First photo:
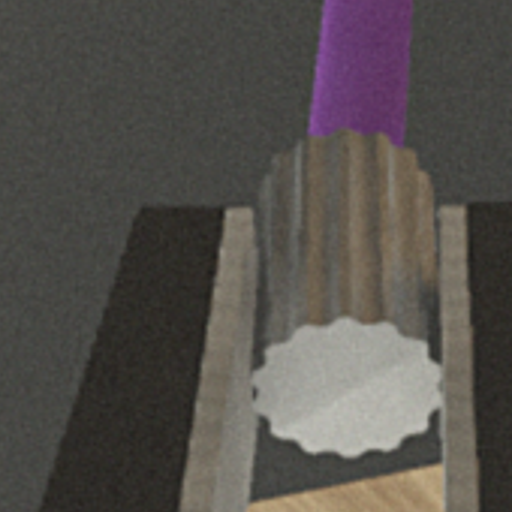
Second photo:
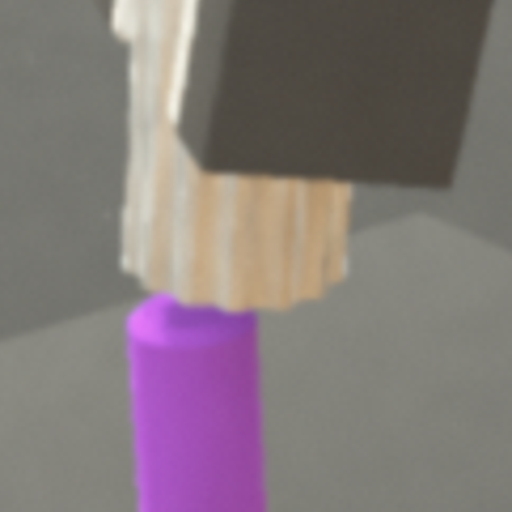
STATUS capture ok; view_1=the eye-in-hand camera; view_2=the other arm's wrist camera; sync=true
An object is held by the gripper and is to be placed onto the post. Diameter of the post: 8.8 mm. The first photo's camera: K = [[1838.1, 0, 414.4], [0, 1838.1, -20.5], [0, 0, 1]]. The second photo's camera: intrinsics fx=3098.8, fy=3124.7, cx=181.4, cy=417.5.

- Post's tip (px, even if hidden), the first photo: x=350, y=197
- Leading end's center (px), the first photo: x=345, y=195
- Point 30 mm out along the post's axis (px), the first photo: x=324, y=480
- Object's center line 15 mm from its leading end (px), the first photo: x=347, y=318
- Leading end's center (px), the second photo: x=233, y=262
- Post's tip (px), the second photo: x=191, y=307
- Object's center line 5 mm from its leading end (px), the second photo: x=237, y=194
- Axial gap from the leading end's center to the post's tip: 2.8 mm
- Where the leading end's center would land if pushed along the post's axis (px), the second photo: x=235, y=301
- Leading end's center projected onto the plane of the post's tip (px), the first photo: x=348, y=172

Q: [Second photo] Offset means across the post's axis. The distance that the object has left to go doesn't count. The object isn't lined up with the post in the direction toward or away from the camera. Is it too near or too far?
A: Too far

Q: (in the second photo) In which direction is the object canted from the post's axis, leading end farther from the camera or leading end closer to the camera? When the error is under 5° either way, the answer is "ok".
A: ok

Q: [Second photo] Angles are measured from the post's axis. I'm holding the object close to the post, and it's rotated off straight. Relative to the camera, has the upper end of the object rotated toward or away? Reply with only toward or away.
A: toward

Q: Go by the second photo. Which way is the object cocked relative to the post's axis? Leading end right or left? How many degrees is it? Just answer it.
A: 6° left

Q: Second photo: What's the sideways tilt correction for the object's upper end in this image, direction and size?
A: Left, 6°

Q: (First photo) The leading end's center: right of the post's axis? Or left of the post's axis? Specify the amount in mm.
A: 0.4 mm left

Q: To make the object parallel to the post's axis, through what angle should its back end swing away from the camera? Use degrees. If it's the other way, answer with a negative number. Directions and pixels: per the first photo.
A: +5

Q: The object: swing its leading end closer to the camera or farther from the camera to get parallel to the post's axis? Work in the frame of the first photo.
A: Closer
